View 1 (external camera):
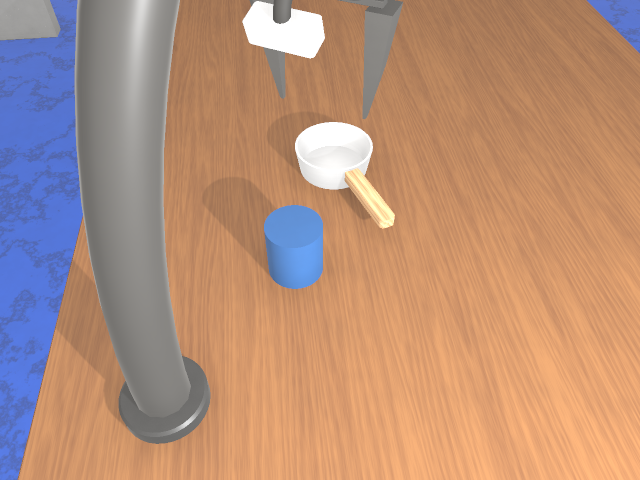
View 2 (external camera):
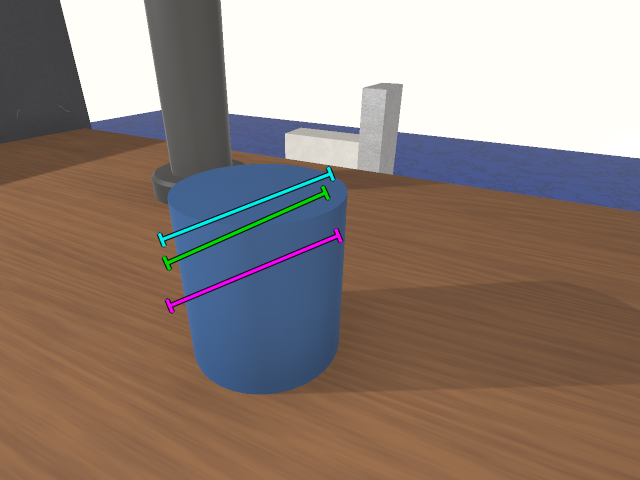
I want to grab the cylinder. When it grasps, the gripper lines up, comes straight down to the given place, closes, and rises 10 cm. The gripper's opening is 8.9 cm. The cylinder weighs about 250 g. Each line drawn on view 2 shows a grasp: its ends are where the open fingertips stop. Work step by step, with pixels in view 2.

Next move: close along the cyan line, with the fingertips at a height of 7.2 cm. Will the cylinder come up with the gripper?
Open fingertips: (161, 239) and (330, 173)
Way in: clear.
The fingers overlap it by 0.4 cm from their tips.
Width at the pads: 6.8 cm
Once gripped, the pads press on it about 5° from head-on.
Weight: about 250 g
Center of mass: (264, 270), 0.5 cm horizontally from the middle of where it's gripped
The pads can hold that.
Answer: Yes
